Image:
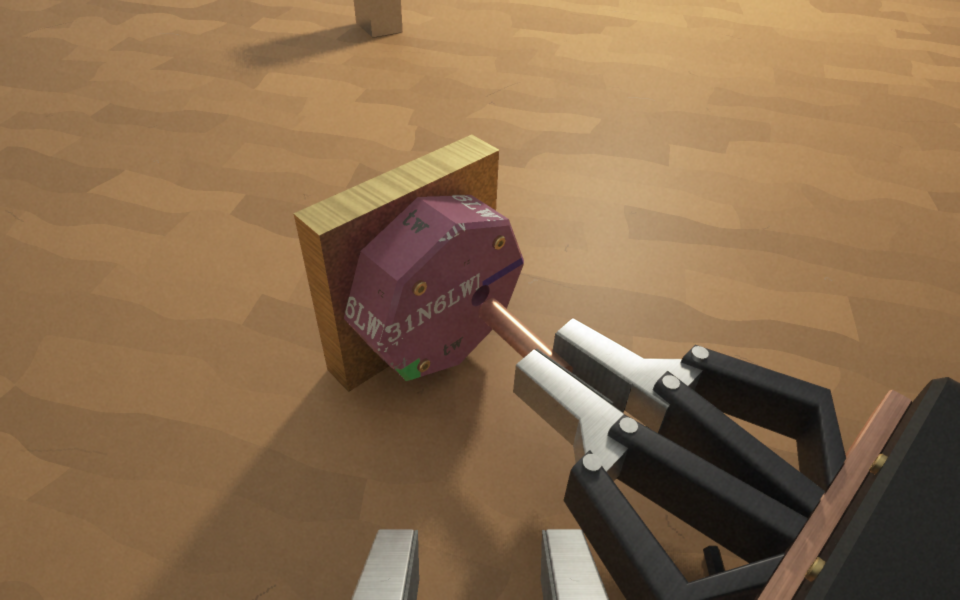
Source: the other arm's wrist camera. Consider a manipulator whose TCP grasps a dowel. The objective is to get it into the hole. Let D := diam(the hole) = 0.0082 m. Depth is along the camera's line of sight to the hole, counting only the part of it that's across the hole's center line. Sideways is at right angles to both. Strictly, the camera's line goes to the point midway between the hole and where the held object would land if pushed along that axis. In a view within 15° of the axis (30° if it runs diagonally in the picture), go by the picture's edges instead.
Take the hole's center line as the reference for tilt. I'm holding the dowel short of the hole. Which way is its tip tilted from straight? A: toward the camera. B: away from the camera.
B
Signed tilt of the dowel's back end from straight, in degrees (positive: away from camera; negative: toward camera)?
-4°
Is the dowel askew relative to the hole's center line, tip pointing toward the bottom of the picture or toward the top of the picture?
up
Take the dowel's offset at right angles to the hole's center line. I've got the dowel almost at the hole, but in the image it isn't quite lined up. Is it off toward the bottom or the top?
bottom
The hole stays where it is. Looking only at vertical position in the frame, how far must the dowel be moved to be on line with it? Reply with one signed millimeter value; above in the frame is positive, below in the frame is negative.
+2 mm
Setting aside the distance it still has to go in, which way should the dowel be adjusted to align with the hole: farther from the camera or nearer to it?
Farther
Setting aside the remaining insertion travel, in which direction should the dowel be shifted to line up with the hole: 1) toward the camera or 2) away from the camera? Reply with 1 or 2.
2
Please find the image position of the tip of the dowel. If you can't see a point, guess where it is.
[487, 308]
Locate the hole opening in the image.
[480, 295]
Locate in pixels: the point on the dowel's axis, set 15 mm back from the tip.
[517, 335]
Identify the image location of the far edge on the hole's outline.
[485, 299]
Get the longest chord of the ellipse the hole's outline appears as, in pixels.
25 px
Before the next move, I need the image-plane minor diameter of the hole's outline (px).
13 px
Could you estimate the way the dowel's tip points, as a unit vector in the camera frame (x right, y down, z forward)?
[-0.61, -0.55, 0.57]
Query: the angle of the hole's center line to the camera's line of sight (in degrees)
59 degrees
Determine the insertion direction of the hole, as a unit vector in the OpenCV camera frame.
[-0.68, -0.52, 0.52]
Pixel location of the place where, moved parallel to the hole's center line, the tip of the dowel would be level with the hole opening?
[473, 297]
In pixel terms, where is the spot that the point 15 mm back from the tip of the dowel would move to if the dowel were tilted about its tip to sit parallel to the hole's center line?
[521, 333]
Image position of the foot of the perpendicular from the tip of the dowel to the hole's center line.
[494, 306]
